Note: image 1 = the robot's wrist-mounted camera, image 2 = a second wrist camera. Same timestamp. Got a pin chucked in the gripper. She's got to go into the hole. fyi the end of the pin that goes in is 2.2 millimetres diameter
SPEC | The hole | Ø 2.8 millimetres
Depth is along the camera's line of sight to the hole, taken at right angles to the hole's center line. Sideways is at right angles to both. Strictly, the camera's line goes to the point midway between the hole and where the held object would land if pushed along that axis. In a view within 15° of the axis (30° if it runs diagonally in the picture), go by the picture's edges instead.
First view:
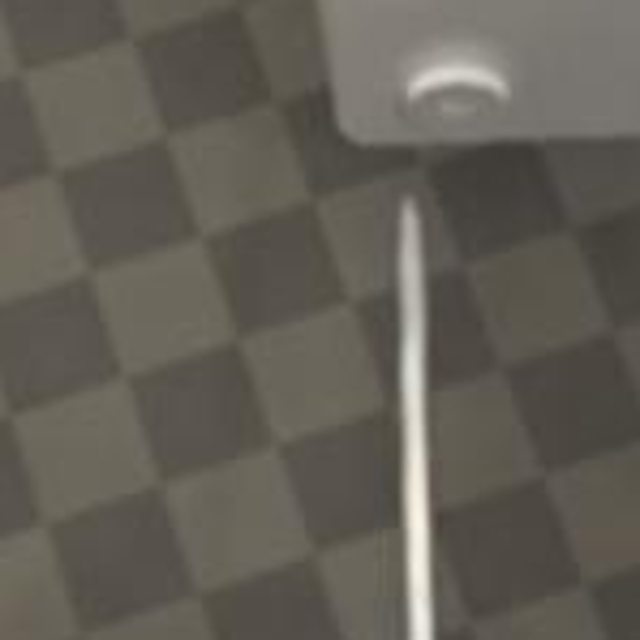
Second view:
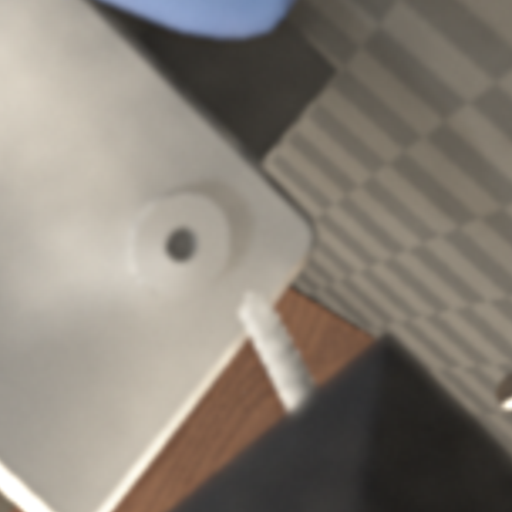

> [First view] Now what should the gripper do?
Tilt the pin's tail end 11.4° farther from the camera, pivoting on its tip. Shift the pin 4.3 mm right. Then push it straight in.
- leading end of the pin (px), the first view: (407, 197)
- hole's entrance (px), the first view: (457, 107)
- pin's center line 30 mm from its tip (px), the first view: (418, 522)
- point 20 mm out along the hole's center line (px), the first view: (466, 334)
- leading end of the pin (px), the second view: (248, 295)
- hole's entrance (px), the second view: (181, 245)
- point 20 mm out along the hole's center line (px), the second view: (260, 281)
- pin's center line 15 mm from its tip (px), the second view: (285, 364)
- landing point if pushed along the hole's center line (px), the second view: (218, 280)
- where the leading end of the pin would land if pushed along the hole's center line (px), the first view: (404, 109)
